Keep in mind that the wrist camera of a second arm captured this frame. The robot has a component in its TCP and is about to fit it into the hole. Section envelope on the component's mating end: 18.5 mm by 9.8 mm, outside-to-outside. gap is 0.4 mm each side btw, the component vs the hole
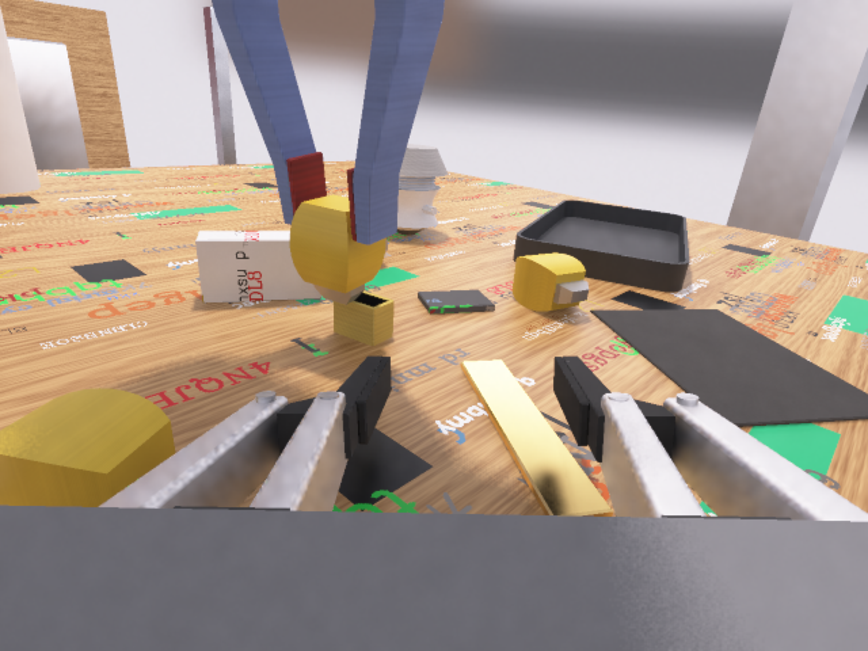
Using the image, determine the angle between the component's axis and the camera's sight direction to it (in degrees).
67°
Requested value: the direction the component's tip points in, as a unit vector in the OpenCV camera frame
[-0.09, 0.89, 0.44]
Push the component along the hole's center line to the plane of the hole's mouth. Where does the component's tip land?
(339, 302)
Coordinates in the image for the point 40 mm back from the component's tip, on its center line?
(339, 203)
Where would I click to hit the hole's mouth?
(363, 298)
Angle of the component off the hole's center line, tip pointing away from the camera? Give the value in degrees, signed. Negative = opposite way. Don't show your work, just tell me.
2
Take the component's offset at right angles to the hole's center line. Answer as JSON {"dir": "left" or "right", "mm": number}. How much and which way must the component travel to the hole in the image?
{"dir": "right", "mm": 10}
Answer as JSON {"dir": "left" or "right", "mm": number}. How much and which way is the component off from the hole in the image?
{"dir": "left", "mm": 10}
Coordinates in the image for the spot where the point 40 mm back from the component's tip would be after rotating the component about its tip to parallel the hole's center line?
(338, 202)
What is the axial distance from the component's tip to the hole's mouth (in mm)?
2 mm
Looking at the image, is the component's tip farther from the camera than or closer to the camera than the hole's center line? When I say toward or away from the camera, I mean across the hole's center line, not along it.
Closer
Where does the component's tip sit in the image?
(339, 299)
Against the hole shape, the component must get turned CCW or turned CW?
CW
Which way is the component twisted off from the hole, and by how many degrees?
Counterclockwise, 6°
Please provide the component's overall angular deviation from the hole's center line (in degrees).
2°
